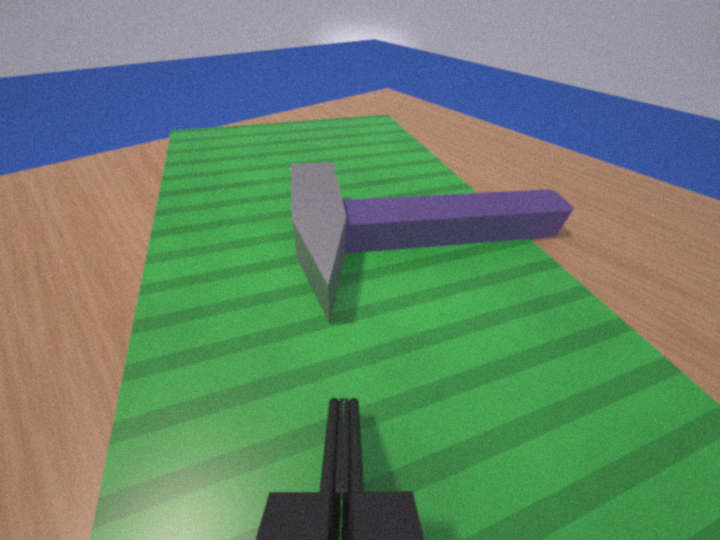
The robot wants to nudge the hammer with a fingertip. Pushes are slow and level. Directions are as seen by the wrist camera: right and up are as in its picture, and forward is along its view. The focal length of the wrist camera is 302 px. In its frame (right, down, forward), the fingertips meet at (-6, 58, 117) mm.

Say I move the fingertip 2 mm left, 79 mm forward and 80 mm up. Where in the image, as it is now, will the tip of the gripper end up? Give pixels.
(347, 236)

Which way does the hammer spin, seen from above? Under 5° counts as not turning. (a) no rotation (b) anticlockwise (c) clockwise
a
